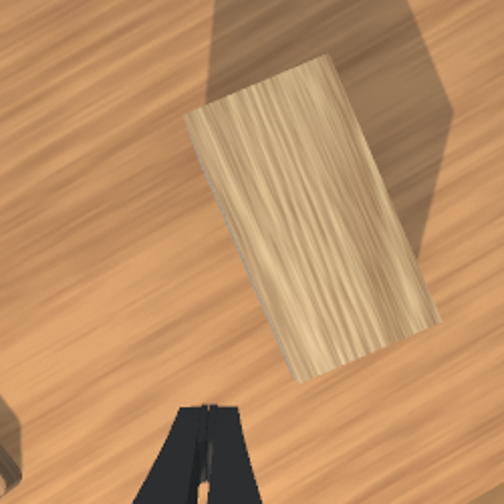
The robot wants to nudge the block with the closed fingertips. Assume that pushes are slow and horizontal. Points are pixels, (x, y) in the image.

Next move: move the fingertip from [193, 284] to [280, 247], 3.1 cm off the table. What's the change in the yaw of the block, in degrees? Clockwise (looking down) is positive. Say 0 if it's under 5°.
0
